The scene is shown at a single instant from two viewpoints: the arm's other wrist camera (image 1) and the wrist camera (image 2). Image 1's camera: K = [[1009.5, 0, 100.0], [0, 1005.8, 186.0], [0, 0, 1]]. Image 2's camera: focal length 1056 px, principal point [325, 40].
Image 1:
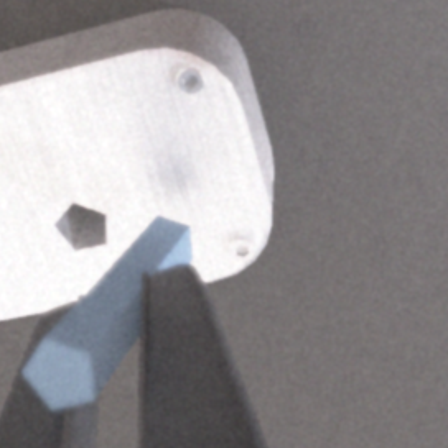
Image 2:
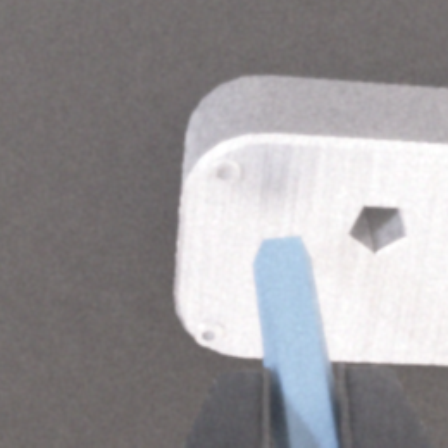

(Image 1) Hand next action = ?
Swing the grasped insert's rear end 11° right and 8° to the far side, pivoting on its tip. Turn it 8° clockwise, as seen from its rear end. Move the grasped insert 12.7 mm left and 7.1 mm to the far side. Then push it straight in.
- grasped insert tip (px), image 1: [168, 242]
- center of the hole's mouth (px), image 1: [82, 228]
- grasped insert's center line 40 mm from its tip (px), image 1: [70, 362]
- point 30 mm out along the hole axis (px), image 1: [38, 344]
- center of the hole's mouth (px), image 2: [378, 229]
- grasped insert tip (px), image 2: [281, 254]
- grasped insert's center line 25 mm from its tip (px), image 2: [306, 418]
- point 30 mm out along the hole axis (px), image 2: [412, 374]
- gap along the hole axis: 8.4 mm
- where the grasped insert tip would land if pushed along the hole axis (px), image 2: [278, 219]
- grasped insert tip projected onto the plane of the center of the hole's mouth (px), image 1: [174, 213]
